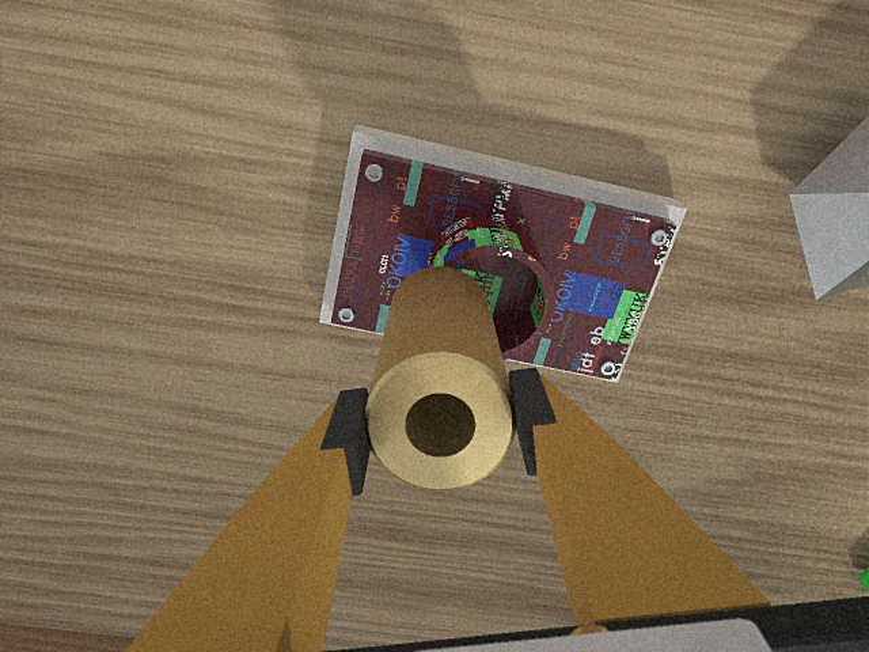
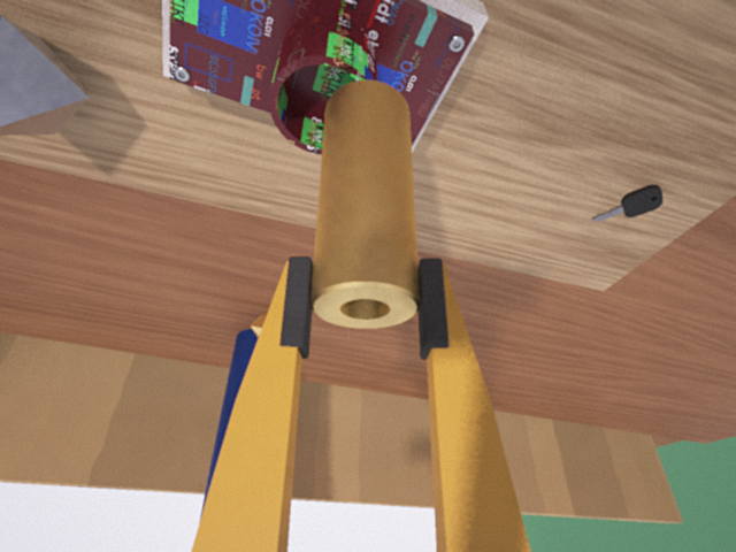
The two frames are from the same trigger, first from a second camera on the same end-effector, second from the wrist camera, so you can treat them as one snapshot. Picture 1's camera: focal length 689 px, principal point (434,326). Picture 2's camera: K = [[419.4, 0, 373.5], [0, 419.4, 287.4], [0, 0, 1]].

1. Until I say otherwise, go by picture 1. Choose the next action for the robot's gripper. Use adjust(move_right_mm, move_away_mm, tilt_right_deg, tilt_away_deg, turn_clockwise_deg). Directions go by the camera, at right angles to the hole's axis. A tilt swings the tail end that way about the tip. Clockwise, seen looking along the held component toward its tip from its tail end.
adjust(17.3, 0.4, 0, 8, 0)
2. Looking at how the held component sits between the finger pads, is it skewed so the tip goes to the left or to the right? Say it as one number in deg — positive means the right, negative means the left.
0
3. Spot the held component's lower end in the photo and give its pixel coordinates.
(439,315)
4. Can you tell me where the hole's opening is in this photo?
(491,305)
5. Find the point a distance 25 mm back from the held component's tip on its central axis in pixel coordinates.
(439,340)
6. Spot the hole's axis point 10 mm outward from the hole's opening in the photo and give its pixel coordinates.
(494,318)
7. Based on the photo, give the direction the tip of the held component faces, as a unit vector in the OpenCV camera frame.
[0.01, -0.30, 0.95]
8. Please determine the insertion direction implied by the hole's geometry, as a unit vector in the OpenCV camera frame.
[-0.01, -0.43, 0.90]
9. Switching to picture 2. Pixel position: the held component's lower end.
(367,117)
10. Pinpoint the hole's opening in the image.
(323,110)
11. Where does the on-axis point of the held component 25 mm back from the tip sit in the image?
(366,166)
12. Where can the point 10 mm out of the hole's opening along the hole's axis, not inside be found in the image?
(321,125)
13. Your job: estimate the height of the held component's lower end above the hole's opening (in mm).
3.5
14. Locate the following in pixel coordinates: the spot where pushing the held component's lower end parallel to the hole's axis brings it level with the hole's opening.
(367,112)
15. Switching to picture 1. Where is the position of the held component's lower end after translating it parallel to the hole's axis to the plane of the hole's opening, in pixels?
(439,311)
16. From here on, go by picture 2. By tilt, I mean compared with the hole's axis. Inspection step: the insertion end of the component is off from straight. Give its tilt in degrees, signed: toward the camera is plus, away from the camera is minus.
8°
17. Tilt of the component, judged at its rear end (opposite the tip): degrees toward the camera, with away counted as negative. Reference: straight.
-8°
